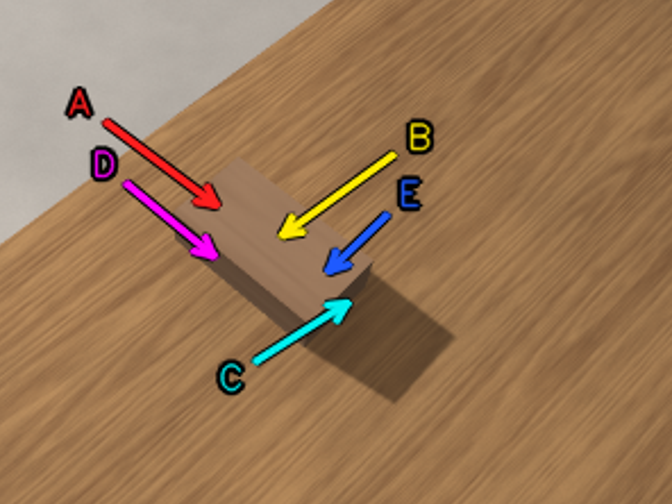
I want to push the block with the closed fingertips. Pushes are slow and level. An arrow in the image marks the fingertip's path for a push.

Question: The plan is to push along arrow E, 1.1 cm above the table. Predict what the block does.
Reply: It slides, and turns clockwise by about 25° (seen from above).
